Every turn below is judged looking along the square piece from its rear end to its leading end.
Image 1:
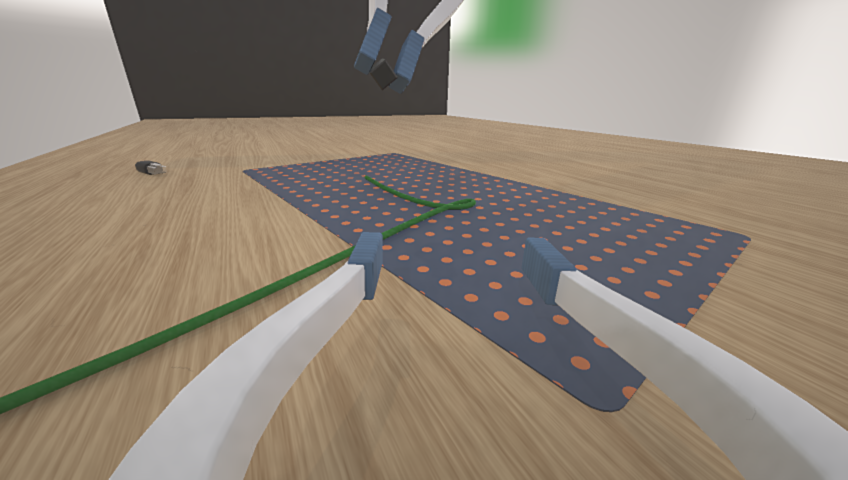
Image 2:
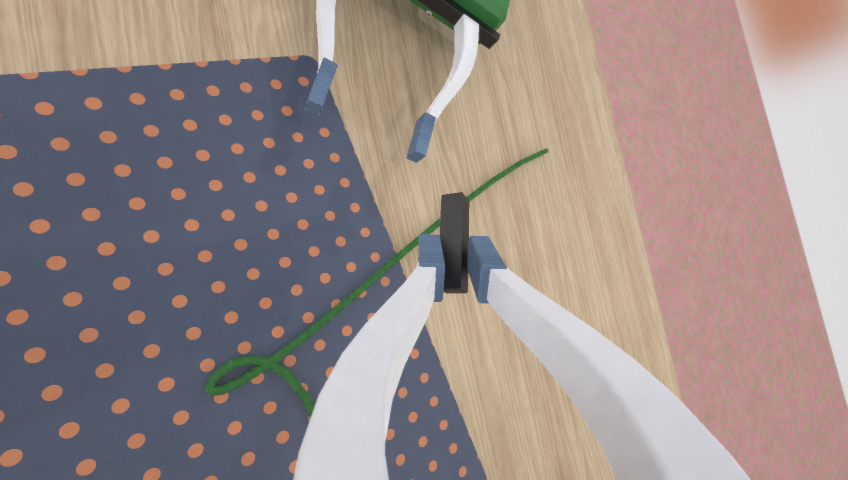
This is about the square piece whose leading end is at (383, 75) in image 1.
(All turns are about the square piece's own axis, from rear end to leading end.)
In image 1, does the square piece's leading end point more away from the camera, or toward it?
Toward
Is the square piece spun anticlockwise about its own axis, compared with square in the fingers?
Yes
